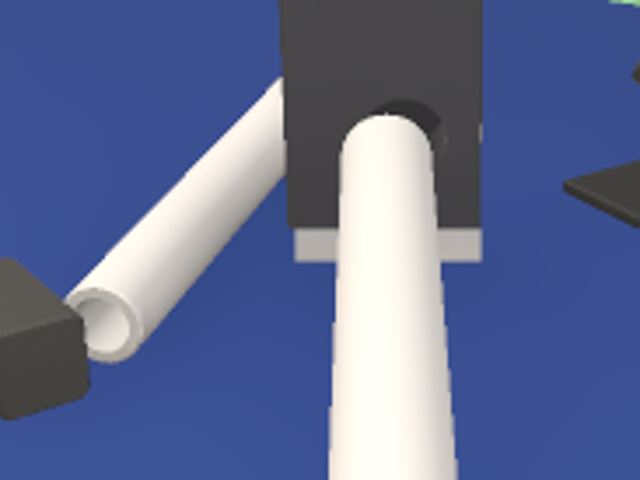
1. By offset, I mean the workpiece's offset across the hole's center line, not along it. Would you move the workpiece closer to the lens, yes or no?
No
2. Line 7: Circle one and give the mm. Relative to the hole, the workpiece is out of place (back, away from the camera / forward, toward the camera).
Forward, toward the camera, 3.2 mm
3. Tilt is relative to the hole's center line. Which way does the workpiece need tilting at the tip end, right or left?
Right
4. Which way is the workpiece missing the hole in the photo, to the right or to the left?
It's missing it to the left.
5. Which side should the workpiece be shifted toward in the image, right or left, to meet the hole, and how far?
Right, 2.4 mm
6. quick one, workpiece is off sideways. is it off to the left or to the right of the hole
to the left
